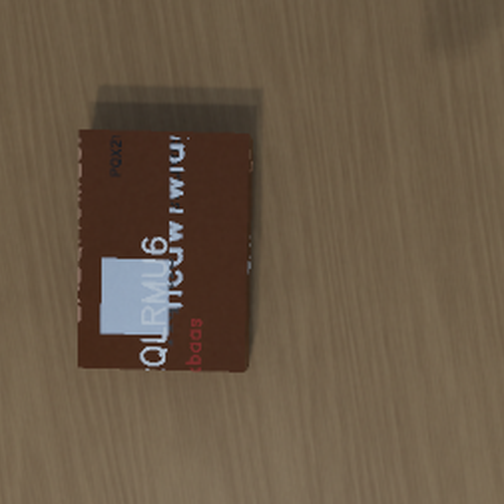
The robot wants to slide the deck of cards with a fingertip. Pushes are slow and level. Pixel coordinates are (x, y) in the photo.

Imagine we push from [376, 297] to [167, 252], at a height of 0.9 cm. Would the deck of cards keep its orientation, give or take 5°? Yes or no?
Yes
